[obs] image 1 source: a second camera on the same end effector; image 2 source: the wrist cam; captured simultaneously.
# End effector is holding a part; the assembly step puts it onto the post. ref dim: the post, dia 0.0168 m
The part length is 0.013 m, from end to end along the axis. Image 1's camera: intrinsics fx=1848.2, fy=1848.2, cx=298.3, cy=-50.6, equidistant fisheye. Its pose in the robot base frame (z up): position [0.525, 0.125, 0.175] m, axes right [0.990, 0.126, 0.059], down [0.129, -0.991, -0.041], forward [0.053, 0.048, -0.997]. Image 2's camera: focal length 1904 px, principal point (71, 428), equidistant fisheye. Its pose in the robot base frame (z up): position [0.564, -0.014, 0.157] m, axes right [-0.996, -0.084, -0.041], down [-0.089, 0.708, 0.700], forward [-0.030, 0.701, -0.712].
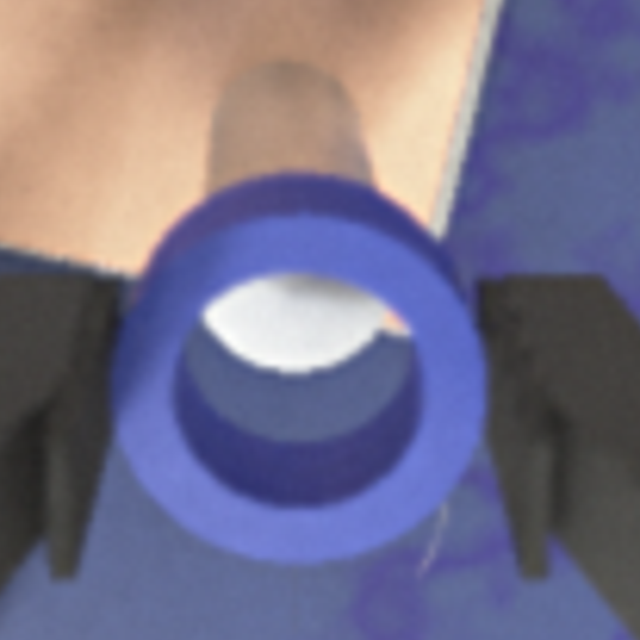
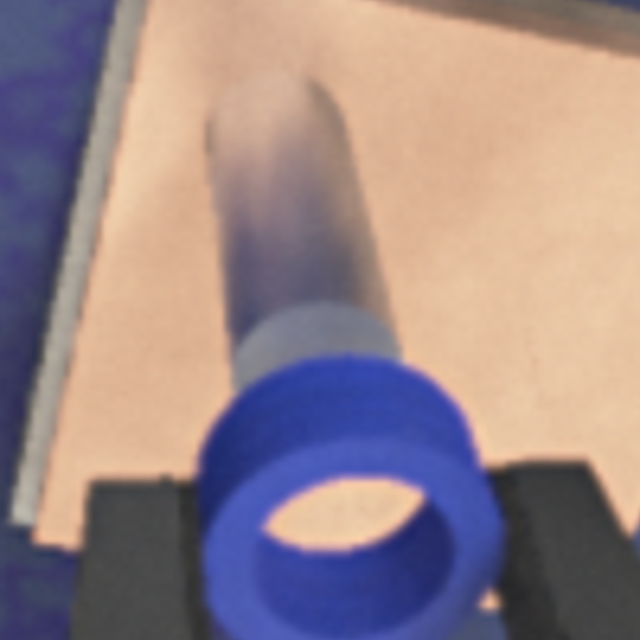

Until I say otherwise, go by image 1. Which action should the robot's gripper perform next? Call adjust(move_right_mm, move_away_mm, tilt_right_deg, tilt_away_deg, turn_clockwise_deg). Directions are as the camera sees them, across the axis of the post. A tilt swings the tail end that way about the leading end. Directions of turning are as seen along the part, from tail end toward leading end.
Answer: adjust(0.1, -0.1, 1, 0, 0)
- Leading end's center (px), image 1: (298, 335)
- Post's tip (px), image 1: (295, 273)
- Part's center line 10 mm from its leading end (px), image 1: (298, 381)
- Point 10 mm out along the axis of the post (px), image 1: (298, 311)
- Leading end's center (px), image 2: (336, 472)
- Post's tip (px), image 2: (318, 377)
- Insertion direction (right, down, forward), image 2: [0.01, -0.58, 0.82]
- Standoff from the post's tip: 15.2 mm
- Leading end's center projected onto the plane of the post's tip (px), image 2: (319, 376)
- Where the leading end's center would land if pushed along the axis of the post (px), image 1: (294, 275)
